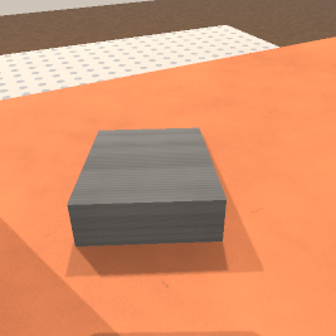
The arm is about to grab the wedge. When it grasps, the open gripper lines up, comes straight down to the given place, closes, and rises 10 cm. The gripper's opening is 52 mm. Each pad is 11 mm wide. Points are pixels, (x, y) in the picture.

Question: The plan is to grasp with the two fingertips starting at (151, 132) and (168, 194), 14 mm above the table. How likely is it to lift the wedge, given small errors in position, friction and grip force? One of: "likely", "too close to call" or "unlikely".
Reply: unlikely
